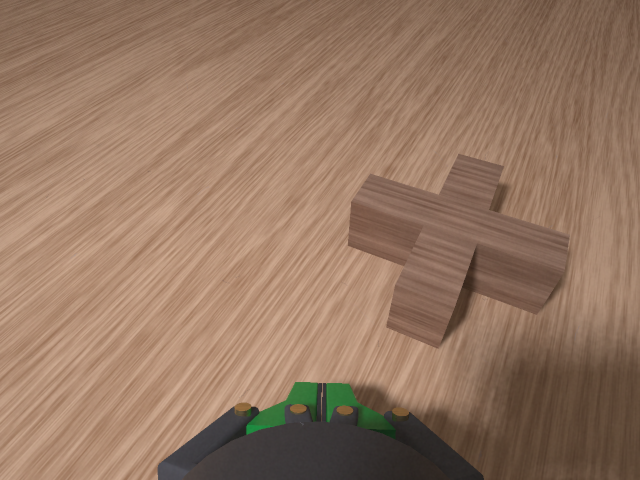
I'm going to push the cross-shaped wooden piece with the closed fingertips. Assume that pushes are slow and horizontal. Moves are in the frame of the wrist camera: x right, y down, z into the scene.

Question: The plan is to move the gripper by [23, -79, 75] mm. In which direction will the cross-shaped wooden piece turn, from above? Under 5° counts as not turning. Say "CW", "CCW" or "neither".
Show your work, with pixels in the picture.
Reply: The push goes from [321, 412] to [368, 193].
In the picture, it goes mostly up.
The center of mass is at [449, 240]. Projected to the push's height, it's at [453, 226].
The push's line passes left of the center of mass.
Pushing up, left of the center of mass, turns it clockwise.
Answer: CW
